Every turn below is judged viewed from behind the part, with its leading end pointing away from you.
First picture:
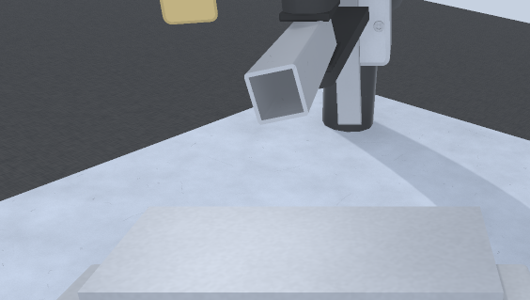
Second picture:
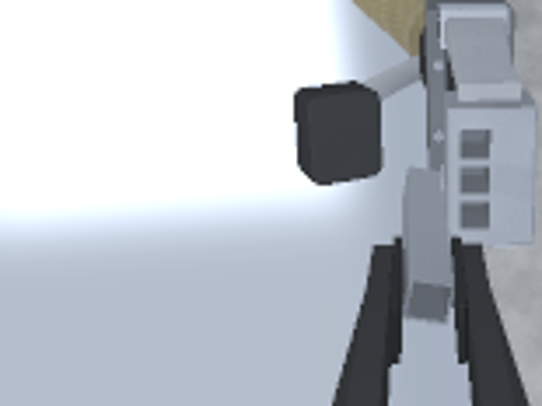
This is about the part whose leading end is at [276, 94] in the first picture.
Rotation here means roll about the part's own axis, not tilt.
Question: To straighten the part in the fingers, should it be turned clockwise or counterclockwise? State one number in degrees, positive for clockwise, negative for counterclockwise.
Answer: -11
